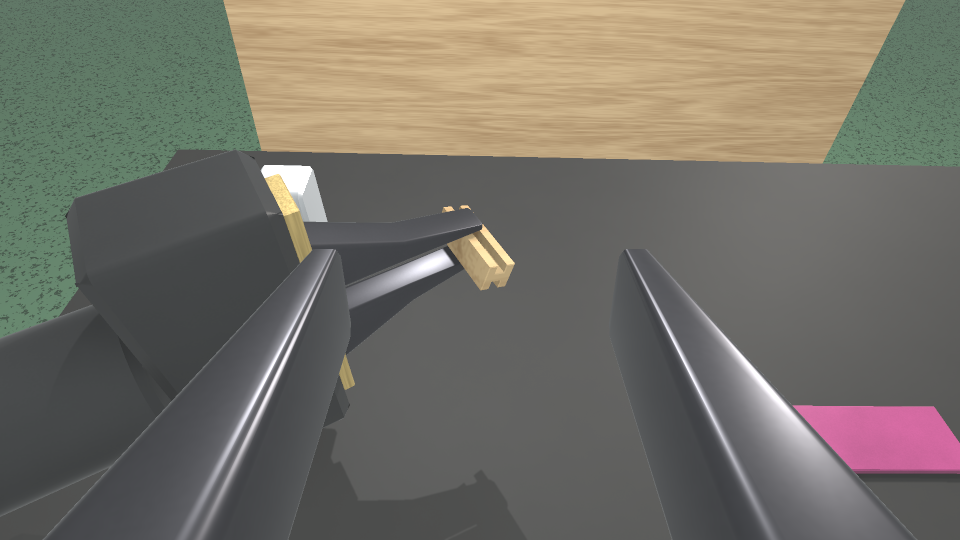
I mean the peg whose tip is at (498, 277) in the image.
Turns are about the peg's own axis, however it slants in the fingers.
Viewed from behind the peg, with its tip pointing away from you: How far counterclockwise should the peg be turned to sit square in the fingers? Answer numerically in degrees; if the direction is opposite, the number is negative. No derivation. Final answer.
-20
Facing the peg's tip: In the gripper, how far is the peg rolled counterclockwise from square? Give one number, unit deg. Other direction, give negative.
-20
